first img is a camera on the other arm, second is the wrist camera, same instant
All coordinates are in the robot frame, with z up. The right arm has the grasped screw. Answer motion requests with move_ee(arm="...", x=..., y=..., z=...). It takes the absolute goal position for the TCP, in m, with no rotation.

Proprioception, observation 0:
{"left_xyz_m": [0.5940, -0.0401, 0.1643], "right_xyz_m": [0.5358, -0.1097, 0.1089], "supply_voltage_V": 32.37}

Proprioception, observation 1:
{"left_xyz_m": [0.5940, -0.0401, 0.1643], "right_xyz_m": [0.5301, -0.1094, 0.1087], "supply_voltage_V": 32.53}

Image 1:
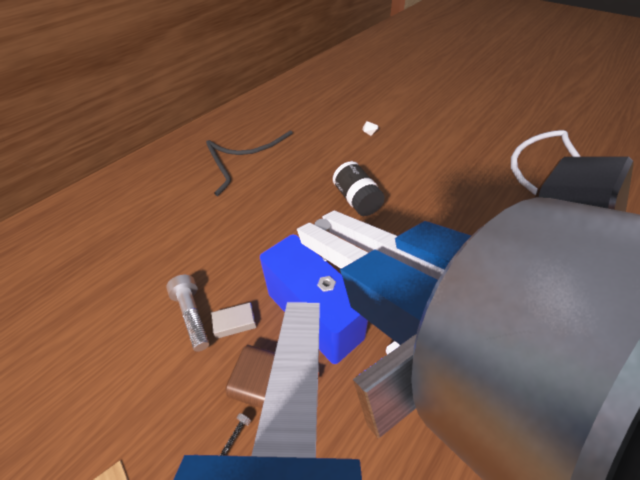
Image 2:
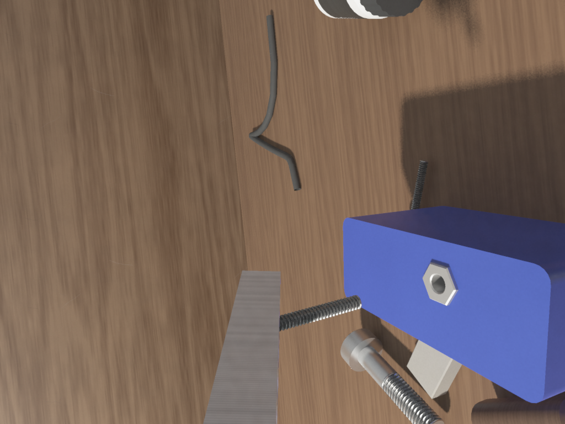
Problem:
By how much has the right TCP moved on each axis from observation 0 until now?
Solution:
[-0.0057, 0.0003, -0.0002]

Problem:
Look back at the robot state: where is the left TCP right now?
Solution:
[0.5940, -0.0401, 0.1643]

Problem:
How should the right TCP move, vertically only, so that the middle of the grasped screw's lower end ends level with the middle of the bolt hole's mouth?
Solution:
move_ee(arm="right", x=0.5301, y=-0.1094, z=0.0804)
